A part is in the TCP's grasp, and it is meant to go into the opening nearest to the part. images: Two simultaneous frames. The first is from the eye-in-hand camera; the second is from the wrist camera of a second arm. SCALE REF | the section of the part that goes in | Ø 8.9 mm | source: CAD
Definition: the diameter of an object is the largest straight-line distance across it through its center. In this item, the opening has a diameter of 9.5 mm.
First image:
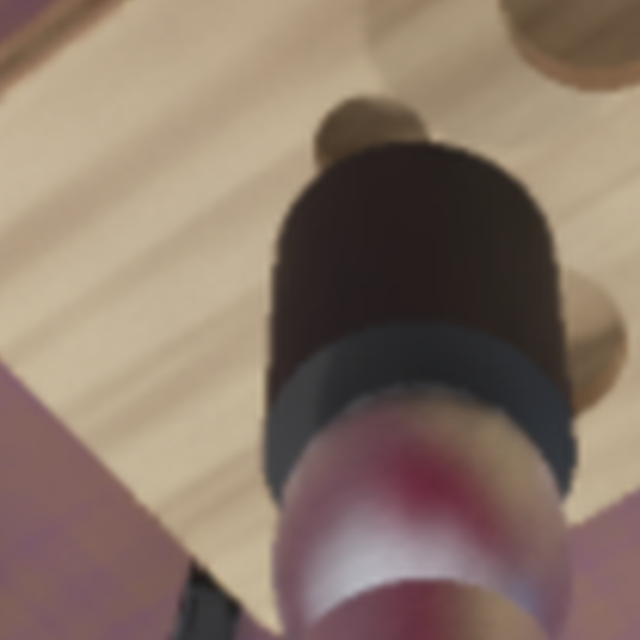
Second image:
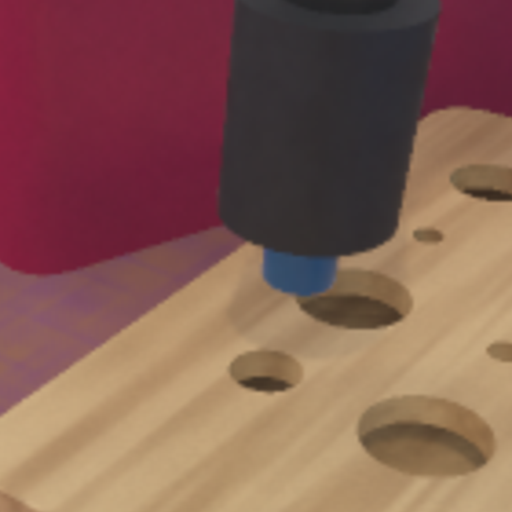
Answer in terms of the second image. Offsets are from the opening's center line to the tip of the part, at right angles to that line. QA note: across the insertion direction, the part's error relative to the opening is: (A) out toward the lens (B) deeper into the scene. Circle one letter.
B

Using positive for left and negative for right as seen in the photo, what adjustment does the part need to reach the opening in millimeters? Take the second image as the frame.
+2.8 mm

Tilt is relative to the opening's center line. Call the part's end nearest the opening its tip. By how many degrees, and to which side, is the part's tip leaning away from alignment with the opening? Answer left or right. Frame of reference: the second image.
2 degrees, left

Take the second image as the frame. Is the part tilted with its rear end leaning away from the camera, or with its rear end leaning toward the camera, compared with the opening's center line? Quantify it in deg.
0°
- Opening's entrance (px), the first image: (372, 150)
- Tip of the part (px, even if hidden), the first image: (414, 214)
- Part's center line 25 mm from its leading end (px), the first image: (418, 399)
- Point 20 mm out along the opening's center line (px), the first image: (363, 281)
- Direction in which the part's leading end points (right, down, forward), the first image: [-0.04, -0.69, 0.72]
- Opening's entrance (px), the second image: (266, 370)
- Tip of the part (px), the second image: (298, 277)
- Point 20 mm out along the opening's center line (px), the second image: (279, 223)
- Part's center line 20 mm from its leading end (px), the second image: (321, 111)
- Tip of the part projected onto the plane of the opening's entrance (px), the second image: (289, 361)
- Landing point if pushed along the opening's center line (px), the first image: (417, 139)
